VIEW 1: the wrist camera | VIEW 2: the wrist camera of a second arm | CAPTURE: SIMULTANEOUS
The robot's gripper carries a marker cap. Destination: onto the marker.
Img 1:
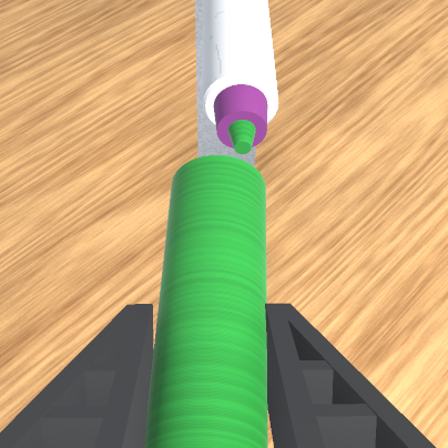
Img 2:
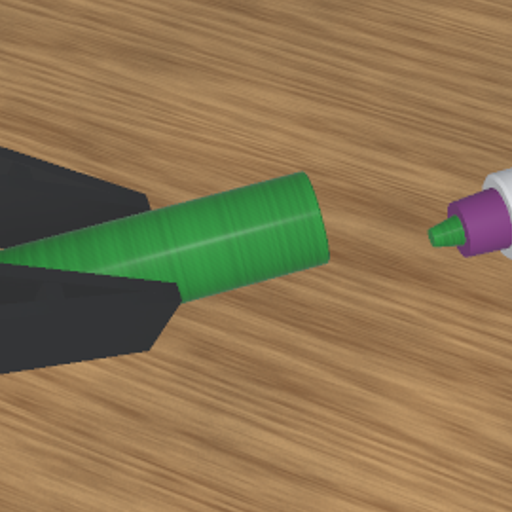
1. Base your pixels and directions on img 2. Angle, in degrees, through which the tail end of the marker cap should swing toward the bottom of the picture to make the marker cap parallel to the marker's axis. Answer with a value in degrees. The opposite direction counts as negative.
1

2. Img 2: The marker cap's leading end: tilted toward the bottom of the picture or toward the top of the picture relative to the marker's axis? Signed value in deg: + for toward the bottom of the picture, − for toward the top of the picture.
1
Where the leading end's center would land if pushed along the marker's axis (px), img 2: (422, 186)
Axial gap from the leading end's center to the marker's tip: 19 mm
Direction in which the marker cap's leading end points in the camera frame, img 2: [0.95, -0.27, 0.16]
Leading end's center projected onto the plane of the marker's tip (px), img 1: (217, 115)
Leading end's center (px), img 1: (218, 187)
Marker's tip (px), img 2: (431, 238)
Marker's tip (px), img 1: (242, 148)
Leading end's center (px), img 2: (316, 217)

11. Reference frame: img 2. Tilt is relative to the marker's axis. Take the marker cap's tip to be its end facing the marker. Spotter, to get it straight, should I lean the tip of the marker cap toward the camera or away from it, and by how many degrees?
Away from the camera, 3°

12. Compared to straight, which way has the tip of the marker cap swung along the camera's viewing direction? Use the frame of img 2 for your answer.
Toward the camera

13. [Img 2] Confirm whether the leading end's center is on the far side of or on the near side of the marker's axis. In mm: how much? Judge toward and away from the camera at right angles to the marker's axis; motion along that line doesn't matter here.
Near side, 3 mm

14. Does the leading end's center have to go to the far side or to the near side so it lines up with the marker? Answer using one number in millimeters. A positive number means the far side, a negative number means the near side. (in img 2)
3

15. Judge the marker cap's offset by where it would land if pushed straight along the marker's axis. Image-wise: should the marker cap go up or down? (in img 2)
Down

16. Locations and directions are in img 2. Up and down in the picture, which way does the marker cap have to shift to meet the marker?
Down
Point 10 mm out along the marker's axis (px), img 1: (244, 183)
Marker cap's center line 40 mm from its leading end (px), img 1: (207, 403)
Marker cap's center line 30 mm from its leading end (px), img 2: (140, 264)
